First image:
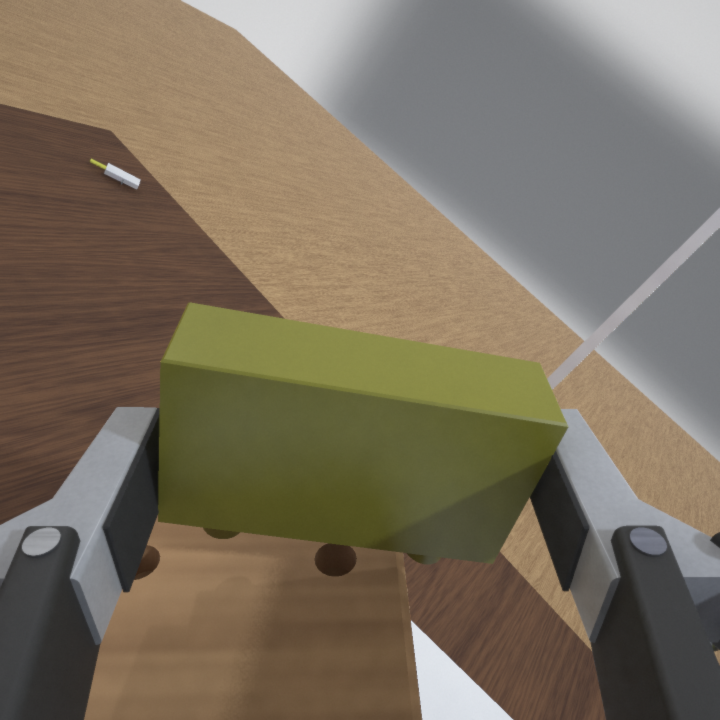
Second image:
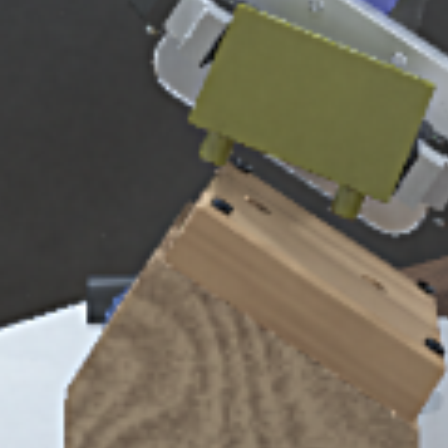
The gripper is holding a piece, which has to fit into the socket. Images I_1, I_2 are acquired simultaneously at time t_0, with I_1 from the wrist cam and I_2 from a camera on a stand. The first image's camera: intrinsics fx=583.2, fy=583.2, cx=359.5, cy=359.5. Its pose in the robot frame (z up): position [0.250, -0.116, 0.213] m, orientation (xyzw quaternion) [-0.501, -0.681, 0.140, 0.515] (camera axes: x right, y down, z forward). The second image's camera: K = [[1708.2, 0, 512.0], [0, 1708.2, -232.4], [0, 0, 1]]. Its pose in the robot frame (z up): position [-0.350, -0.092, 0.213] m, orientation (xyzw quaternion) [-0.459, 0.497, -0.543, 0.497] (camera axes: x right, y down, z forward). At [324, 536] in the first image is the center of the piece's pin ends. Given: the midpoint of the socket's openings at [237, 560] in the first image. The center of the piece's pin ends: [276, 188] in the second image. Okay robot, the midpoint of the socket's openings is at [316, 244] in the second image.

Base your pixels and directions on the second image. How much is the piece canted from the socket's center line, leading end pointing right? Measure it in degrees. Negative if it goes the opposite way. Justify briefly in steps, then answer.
Leading end at [276, 188]
30 mm back along its center line: [317, 93]
If it were straight, that would be at [333, 102]
The difference has a component of 19.3 px left
At about 3.35 px/mm, that's 19.3 / 3.35 = 5.8 mm
Its tail end leans asin(5.8 / 30) = 11° that way, so its leading end points right
Final answer: 11
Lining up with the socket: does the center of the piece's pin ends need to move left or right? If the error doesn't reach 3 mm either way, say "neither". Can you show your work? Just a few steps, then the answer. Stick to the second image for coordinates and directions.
Leading end at [276, 188], socket at [316, 244]
Gap along the axis ≈ 7.1 mm
Pushed straight in, it lands at [263, 209]
Its miss has a component of 63.5 px left
Scale that way ≈ 3.39 px/mm
Offset = 63.5 / 3.39 = 18.7 mm
Final answer: Right
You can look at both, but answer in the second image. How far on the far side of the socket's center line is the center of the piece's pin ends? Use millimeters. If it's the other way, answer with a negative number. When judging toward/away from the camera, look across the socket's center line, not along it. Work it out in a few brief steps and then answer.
The second image: leading end at [276, 188], socket at [316, 244]
The first image: leading end at [324, 536], socket at [237, 560]
Let g be the gap along the axis, d the offset away from the second image's camera, and s the offset to the right in the second image
s ≈ -18.7 mm
In the second image it looks 6.8 mm out along the axis: 0.99 g + 0.17 d = 6.8
In the first image it looks 0.8 mm out along the axis: 0.64 g - 0.73 d + 0.24 s = 0.8
Solving: g = 7.1 mm, d = -1.1 mm
Final answer: -1.1
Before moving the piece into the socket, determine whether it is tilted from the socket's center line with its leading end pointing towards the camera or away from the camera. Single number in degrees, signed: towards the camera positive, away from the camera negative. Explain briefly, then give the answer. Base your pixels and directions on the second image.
If it were straight, the piece would be seen about 81° from end-on
It's seen about 84° from end-on
Its tail end leans 84 - 81 = 3° away from the camera, so its leading end points towards the camera
Final answer: 3
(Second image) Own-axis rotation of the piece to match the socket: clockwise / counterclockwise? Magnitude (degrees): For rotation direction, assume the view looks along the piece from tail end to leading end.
Counterclockwise, 1 deg
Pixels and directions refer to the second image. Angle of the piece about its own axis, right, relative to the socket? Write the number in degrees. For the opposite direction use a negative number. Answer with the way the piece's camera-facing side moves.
-1
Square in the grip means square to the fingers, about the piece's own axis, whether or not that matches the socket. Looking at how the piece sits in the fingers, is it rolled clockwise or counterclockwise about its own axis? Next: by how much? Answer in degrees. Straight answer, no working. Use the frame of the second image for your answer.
0 deg
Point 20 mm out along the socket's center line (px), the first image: [227, 492]
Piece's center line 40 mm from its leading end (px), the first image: [365, 387]
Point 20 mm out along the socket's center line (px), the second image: [354, 186]
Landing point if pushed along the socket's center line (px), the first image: [325, 558]
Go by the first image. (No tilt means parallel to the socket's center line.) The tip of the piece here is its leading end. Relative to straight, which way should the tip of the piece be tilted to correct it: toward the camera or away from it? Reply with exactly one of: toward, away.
toward
